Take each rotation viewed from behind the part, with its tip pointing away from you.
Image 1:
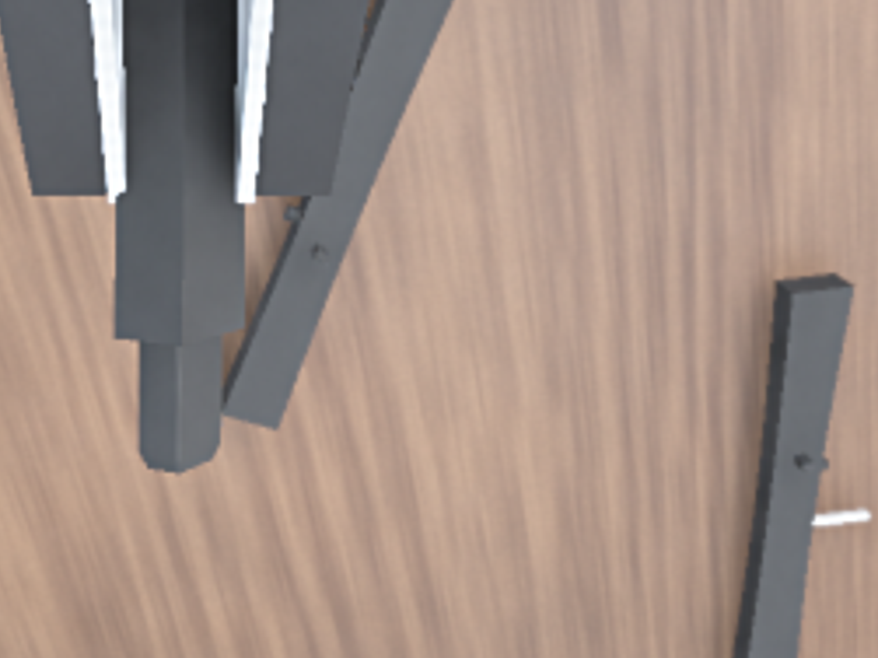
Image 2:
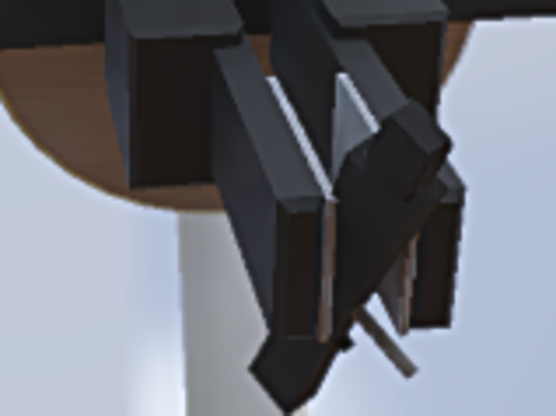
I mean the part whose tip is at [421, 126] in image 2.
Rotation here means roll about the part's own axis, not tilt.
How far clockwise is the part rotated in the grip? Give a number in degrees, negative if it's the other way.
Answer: 31
